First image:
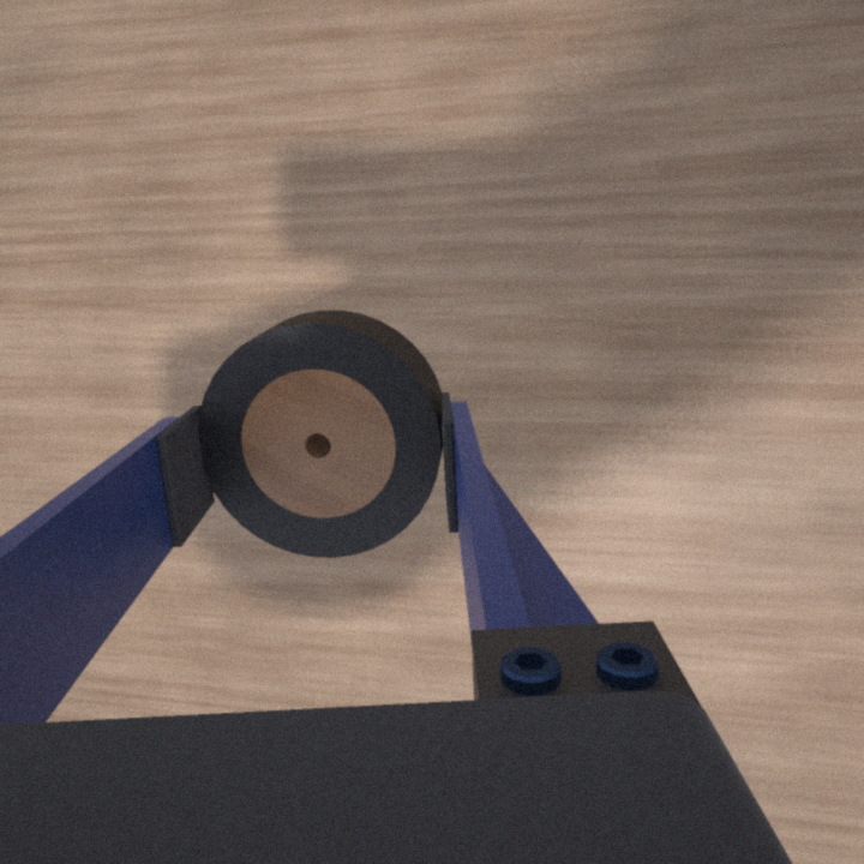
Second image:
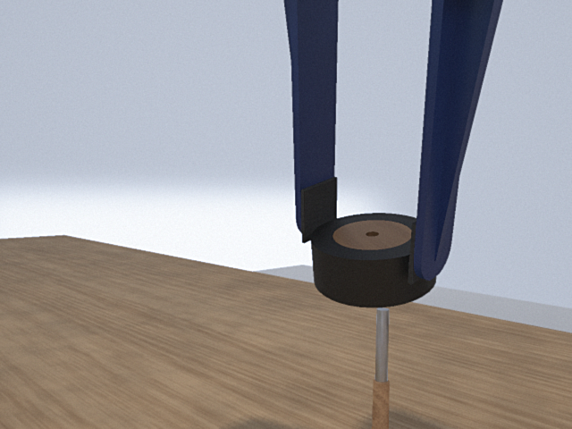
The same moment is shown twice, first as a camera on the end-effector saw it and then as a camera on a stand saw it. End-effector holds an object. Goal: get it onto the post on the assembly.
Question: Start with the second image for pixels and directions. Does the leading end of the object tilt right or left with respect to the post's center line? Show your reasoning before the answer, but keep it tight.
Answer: Leading end at (374, 278)
20 mm back along its center line: (372, 238)
If it were straight, that would be at (375, 234)
The difference has a component of 2.5 px left
At about 2.27 px/mm, that's 2.5 / 2.27 = 1.1 mm
Its rear end leans asin(1.1 / 20) = 3° that way, so its leading end points right
=> Right
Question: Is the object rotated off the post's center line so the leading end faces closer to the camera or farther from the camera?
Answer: Farther
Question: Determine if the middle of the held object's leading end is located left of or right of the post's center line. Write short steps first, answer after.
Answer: Leading end at (374, 278), post at (382, 309)
Gap along the axis ≈ 12.0 mm
Pushed straight on, it lands at (373, 305)
Its miss has a component of 9.4 px left
Scale that way ≈ 2.27 px/mm
Offset = 9.4 / 2.27 = 4.1 mm
=> Left
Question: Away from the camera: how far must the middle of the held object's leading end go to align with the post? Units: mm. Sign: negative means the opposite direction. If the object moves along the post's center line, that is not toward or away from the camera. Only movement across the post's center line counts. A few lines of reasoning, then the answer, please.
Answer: The second image: leading end at (374, 278), post at (382, 309)
The first image: leading end at (337, 419), post at (380, 433)
Let g be the gap along the axis, d the offset away from the second image's camera, and s the offset to the right in the second image
s ≈ -4.2 mm
In the second image it looks 13.4 mm out along the axis: 0.98 g + 0.22 d = 13.4
In the first image it looks -4.3 mm across the axis (down is positive): -0.86 d - 0.52 s = -4.3
Solving: g = 12.0 mm, d = 7.5 mm
=> -7.5
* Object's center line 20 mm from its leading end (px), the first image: (319, 443)
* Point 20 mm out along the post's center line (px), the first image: (357, 435)
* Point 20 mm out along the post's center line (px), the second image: (383, 264)
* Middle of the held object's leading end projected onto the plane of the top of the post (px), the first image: (352, 419)
